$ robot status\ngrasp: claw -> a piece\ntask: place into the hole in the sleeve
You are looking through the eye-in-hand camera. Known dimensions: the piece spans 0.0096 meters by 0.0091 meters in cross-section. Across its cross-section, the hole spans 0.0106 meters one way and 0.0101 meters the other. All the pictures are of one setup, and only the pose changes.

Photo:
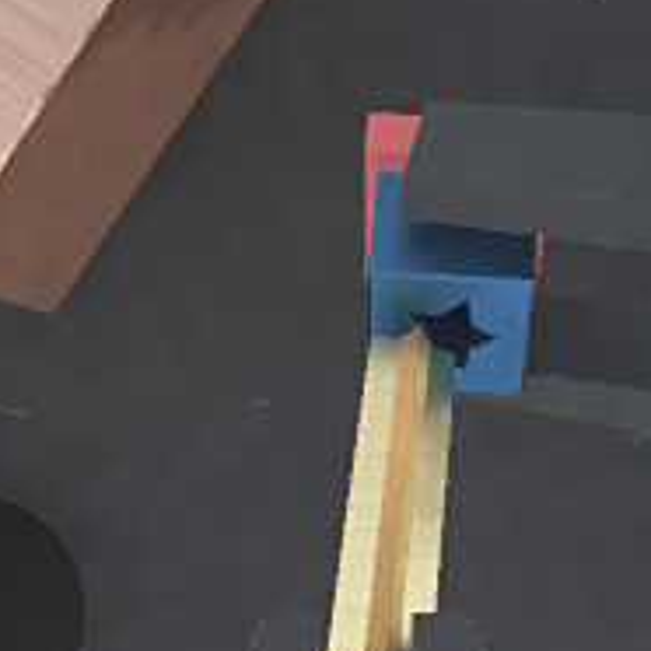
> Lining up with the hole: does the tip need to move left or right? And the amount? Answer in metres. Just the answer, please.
Right, 0.0040 m
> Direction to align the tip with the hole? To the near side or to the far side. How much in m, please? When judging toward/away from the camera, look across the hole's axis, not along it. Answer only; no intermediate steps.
Near side, 0.0002 m
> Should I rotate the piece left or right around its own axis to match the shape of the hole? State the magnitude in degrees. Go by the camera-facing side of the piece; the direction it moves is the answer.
Right, 5 deg
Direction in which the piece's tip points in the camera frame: [0.07, -0.76, 0.64]

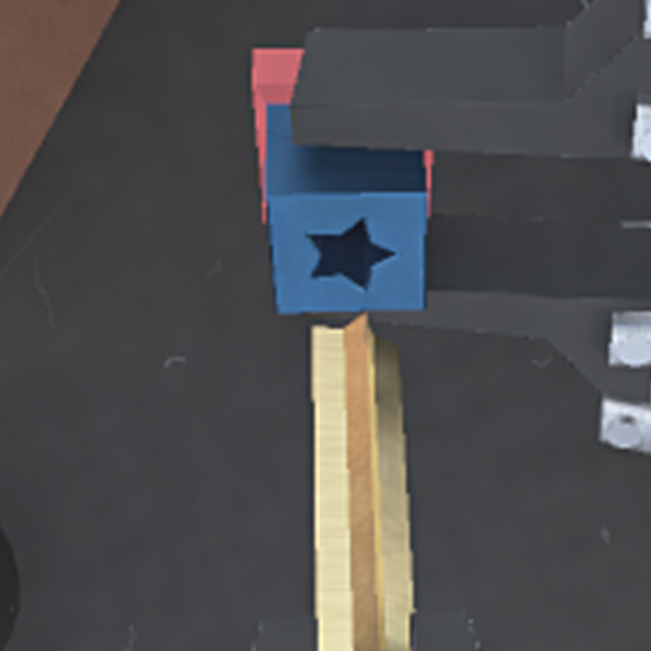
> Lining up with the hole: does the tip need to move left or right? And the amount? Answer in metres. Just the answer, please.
0.0000 m
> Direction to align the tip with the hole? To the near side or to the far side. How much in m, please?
0.0000 m
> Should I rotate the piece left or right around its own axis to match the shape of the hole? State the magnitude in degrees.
0 deg
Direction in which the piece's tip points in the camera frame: [-0.05, -0.79, 0.62]

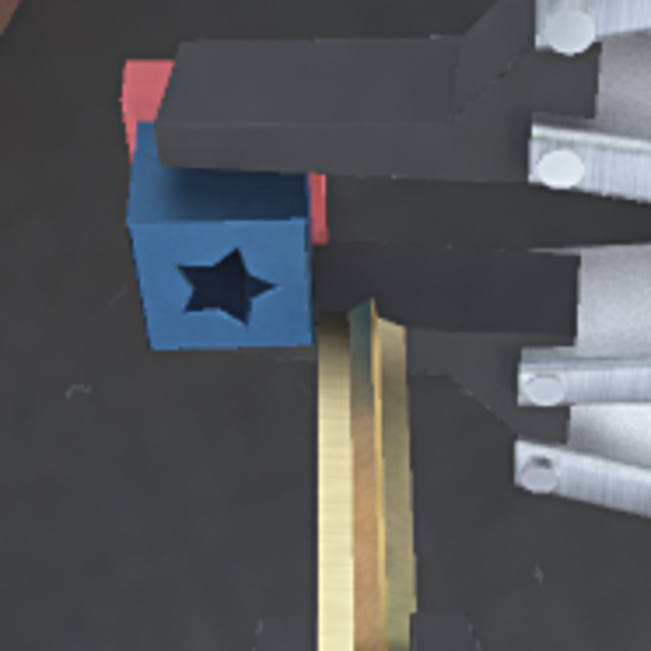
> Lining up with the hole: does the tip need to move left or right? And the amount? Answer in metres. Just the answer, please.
Left, 0.0140 m
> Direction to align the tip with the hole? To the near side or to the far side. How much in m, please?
Near side, 0.0047 m
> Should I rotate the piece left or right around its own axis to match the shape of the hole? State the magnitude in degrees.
0 deg
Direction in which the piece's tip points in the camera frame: [-0.04, -0.82, 0.56]

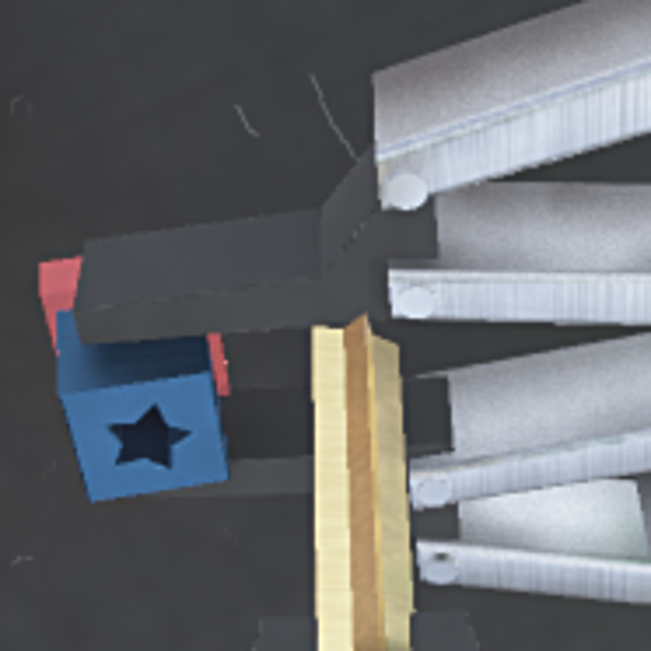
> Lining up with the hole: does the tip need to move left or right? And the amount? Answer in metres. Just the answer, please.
Left, 0.0248 m
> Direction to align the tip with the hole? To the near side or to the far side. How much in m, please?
Far side, 0.0196 m
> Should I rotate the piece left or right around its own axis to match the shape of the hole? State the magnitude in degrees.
Left, 2 deg
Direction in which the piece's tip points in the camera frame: [-0.05, -0.79, 0.62]

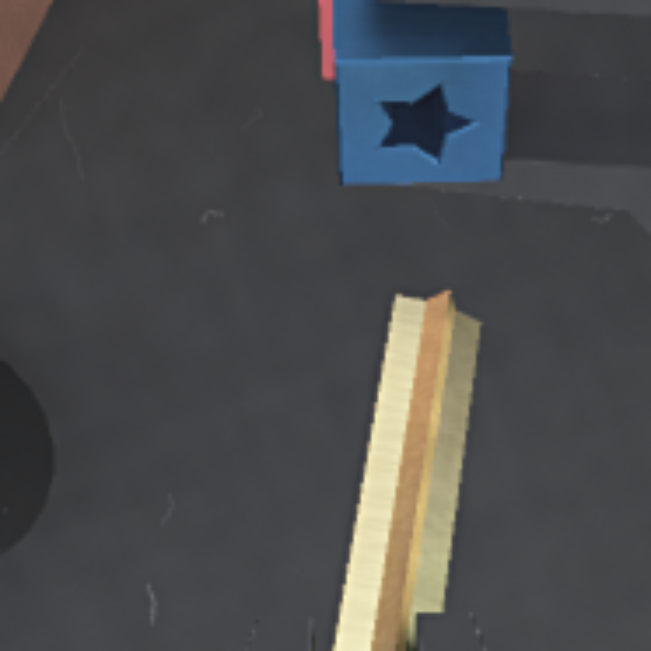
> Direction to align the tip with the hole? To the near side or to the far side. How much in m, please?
Near side, 0.0111 m
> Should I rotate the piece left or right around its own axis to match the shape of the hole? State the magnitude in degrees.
0 deg
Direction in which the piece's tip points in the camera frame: [0.12, -0.85, 0.52]
